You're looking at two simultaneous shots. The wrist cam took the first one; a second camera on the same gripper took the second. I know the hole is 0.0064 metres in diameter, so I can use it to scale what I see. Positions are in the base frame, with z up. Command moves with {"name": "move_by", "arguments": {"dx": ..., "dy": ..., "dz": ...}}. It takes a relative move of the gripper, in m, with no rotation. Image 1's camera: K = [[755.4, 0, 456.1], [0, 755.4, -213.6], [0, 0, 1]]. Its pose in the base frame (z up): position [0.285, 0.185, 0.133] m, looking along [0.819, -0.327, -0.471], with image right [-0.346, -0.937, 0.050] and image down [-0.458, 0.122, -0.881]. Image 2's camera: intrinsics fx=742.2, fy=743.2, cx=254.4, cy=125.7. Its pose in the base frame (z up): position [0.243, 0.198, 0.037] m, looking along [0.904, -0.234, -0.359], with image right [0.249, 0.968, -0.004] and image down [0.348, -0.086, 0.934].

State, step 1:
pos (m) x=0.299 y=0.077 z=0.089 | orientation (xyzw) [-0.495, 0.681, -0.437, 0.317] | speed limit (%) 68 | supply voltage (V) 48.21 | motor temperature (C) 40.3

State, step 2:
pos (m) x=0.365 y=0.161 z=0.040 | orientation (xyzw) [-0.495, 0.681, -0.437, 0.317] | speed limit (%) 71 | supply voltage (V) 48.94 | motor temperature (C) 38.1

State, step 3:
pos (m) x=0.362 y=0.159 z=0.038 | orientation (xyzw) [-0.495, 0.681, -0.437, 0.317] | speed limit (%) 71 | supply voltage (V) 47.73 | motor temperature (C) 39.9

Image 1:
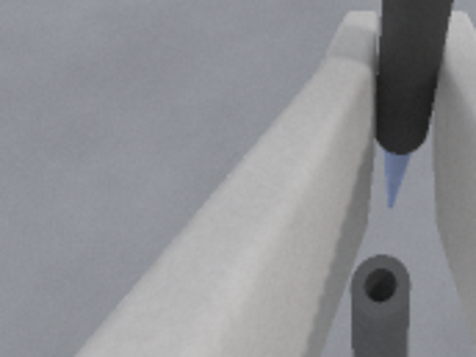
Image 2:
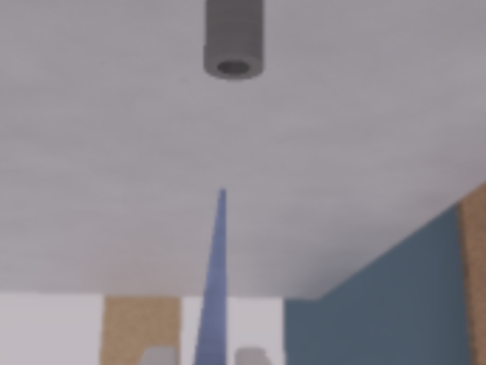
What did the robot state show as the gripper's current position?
x=0.362 y=0.159 z=0.038

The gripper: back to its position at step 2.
{"name": "move_by", "arguments": {"dx": 0.003, "dy": 0.002, "dz": 0.002}}
